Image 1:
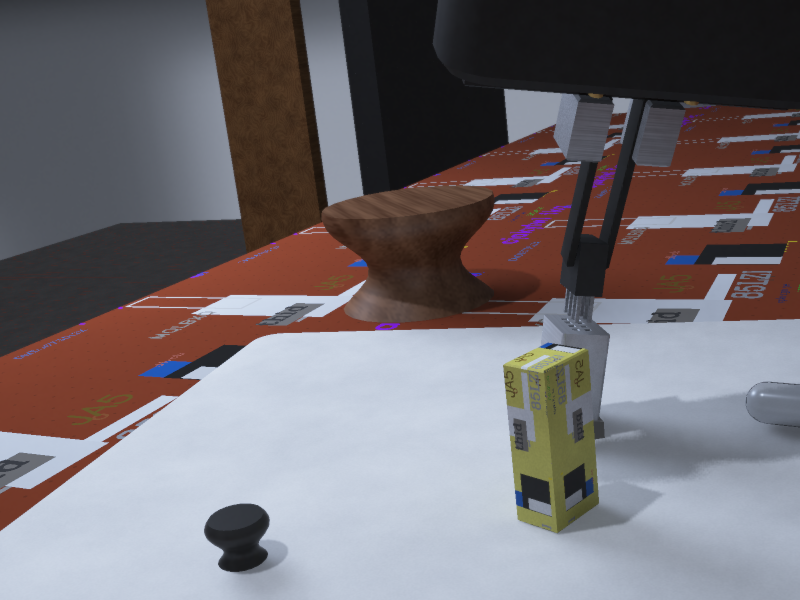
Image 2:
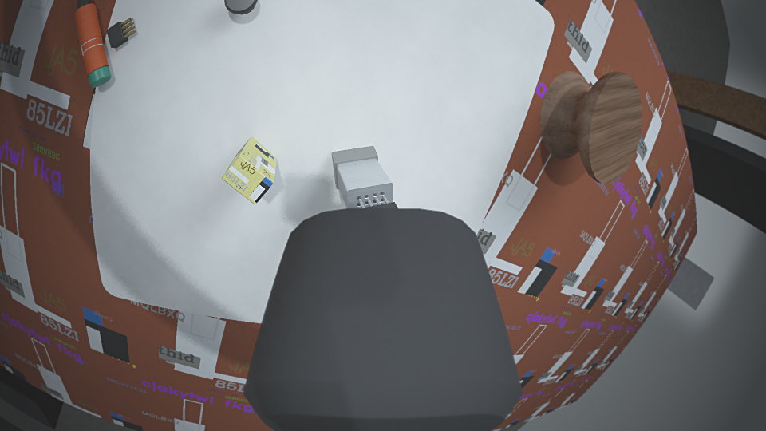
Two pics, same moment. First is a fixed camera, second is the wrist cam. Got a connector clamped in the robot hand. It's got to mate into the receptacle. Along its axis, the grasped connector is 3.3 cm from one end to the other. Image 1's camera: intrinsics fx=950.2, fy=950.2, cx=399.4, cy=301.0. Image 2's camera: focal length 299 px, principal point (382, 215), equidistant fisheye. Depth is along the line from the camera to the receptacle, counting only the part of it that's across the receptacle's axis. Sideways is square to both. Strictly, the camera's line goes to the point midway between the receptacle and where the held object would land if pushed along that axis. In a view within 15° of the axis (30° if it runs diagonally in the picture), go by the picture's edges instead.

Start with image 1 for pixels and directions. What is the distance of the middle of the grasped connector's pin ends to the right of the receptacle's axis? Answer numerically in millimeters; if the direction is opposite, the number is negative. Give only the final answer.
0.0
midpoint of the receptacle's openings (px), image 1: (576, 324)
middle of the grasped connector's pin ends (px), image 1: (577, 317)
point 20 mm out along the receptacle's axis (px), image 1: (582, 276)
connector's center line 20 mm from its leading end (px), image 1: (583, 269)
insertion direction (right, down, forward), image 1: [-0.08, 0.97, 0.24]
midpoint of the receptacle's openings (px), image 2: (370, 199)
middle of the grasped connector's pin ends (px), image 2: (372, 201)
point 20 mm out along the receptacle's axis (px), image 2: (380, 217)
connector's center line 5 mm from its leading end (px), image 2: (374, 206)
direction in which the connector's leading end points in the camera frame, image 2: [-0.31, -0.58, 0.75]
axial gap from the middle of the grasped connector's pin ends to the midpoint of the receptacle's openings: 3.1 mm
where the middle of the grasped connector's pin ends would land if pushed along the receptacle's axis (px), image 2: (370, 199)
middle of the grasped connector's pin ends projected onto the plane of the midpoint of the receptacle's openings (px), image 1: (576, 324)
